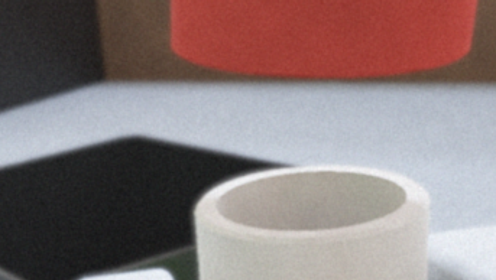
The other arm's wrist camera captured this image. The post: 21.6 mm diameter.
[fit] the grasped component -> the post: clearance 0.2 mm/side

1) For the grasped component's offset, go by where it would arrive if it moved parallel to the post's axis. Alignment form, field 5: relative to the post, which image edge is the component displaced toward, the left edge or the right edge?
Right edge
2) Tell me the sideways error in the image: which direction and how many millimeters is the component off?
Right, 1 mm
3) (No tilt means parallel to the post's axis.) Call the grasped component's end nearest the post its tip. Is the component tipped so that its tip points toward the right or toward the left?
Its tip points toward the left.
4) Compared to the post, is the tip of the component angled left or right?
Left.
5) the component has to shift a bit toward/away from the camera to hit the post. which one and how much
away, 2 mm
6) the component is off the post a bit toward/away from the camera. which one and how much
toward, 2 mm
